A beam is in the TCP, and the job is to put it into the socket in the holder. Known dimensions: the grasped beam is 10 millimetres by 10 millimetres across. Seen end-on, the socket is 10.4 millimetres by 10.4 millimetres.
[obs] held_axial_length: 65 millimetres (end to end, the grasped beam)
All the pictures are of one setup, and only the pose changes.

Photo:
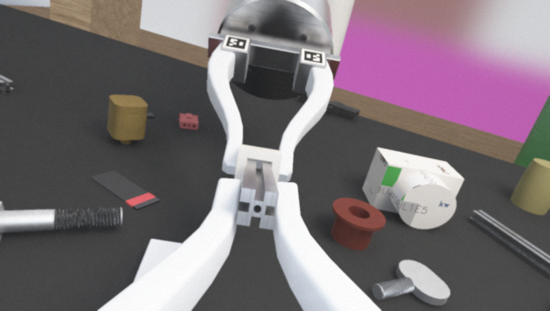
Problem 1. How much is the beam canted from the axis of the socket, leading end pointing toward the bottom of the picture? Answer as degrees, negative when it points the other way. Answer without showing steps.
0
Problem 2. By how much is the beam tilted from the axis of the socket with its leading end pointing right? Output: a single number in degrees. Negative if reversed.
0
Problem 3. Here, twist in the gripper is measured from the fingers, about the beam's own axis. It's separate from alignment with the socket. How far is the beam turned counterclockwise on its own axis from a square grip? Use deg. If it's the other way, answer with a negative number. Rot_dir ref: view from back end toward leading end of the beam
-6
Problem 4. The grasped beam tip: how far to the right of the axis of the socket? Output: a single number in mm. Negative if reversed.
-0.1

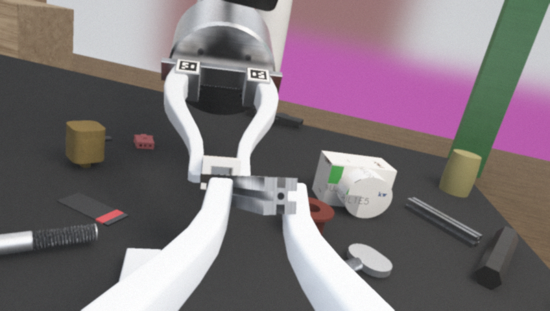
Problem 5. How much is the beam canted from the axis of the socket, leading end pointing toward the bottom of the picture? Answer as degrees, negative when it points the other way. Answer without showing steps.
4
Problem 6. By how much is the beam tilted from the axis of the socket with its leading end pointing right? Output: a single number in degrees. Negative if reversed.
-16
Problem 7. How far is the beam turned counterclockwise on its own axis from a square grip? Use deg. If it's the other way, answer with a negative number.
2
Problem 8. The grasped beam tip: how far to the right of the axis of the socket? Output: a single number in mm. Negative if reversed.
-5.4

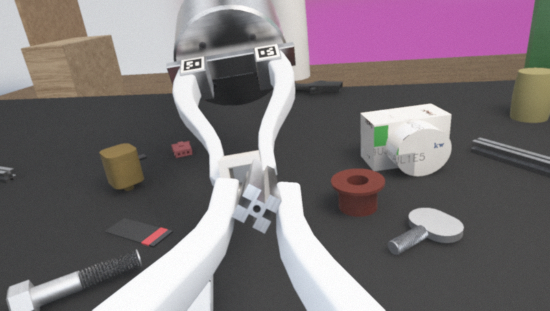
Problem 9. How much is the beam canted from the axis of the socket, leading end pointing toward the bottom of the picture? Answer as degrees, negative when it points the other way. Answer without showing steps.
0
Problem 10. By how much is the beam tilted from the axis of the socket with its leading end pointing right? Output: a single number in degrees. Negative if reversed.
0
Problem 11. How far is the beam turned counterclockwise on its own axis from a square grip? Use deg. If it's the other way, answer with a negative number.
-24
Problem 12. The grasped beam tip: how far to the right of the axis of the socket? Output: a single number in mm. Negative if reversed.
8.2

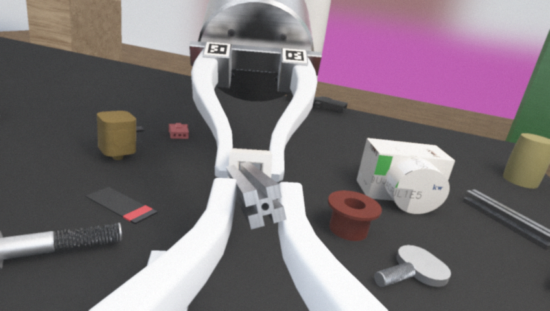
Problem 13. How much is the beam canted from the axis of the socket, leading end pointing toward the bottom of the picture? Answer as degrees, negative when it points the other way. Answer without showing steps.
1
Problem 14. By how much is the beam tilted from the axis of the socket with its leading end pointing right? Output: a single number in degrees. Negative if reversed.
-7
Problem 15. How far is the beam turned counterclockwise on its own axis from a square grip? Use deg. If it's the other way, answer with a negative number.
16
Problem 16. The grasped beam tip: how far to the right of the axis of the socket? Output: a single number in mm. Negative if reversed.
-4.4

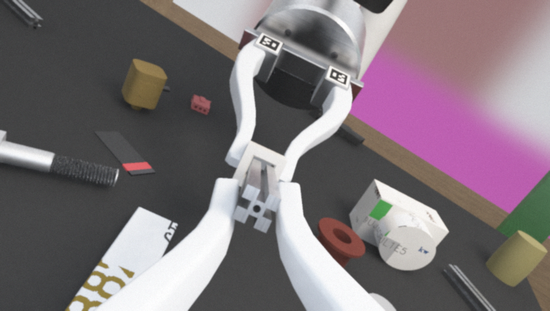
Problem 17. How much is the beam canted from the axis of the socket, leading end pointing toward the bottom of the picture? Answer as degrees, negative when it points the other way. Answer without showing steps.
0
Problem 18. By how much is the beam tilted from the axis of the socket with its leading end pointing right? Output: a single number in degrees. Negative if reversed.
0
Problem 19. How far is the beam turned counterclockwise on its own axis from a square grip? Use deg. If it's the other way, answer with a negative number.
-21
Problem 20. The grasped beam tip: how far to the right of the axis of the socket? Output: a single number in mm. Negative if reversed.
0.0

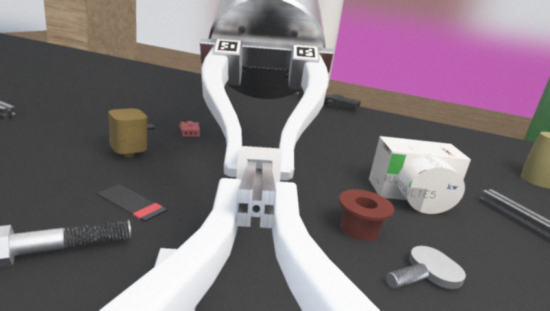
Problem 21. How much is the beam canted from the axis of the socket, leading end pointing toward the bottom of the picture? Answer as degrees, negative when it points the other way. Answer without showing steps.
0
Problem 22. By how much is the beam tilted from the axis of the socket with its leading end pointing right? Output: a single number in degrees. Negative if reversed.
0
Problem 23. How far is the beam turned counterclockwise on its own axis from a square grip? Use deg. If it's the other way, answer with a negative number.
0
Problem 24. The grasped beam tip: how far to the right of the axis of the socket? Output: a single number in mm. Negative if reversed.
0.0
